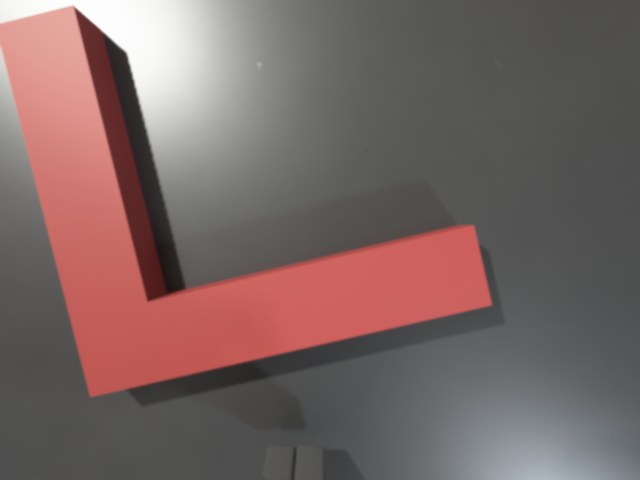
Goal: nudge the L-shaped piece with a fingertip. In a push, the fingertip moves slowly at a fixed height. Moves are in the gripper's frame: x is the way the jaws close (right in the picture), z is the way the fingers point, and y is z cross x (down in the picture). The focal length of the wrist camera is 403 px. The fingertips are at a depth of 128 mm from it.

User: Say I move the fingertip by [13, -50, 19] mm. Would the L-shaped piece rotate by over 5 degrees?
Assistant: Yes

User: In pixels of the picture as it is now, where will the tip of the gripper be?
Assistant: [339, 289]

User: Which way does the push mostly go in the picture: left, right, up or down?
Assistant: up

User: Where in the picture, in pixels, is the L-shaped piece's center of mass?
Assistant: [199, 248]
